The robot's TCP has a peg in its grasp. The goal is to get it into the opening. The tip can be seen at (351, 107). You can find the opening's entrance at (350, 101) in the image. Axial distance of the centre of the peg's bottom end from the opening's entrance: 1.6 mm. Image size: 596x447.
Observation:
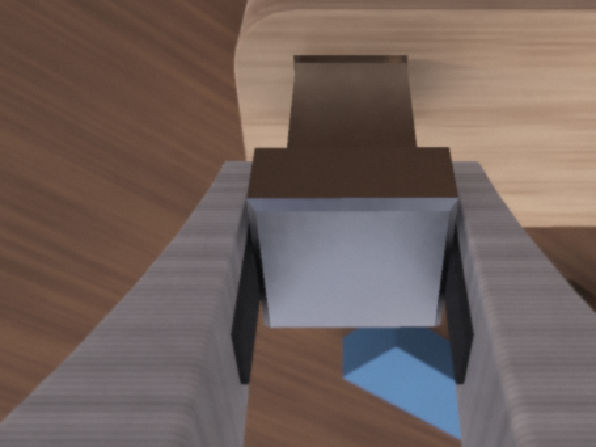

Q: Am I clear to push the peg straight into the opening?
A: Yes. It's lined up and straight, so slide it straight in.
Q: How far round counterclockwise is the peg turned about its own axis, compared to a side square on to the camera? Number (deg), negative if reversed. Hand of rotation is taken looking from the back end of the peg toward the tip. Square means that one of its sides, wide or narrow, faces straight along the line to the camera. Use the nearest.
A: -0.3
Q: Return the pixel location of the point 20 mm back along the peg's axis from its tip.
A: (352, 198)
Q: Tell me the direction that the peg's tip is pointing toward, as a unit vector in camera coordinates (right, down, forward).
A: [-0.01, -0.64, 0.77]
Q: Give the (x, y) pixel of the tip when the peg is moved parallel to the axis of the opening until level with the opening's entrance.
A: (351, 101)
